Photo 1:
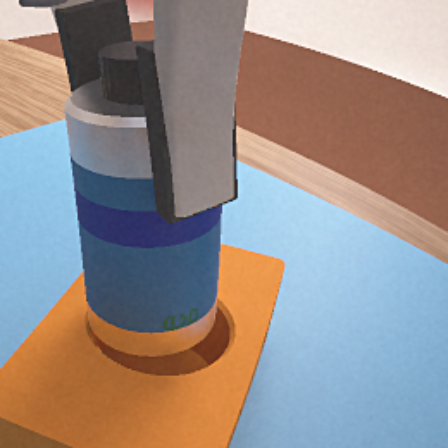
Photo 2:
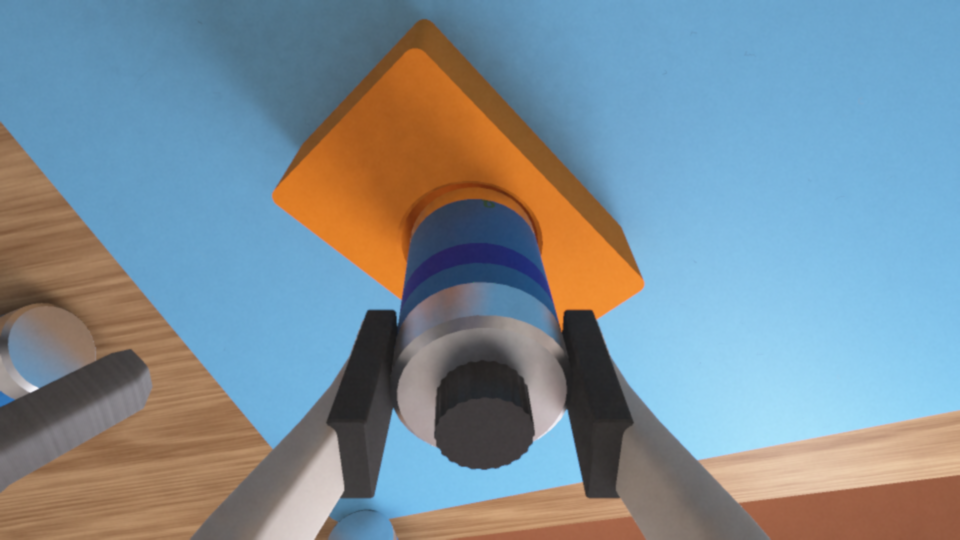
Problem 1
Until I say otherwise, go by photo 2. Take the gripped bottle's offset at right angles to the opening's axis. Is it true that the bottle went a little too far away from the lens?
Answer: No
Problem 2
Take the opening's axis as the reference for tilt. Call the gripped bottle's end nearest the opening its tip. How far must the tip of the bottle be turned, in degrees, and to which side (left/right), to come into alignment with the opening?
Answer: 2 degrees, right
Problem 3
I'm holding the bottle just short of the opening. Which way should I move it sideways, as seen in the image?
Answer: Left.
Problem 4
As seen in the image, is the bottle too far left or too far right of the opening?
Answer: Too far right
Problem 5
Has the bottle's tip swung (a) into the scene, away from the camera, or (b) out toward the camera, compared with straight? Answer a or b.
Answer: a
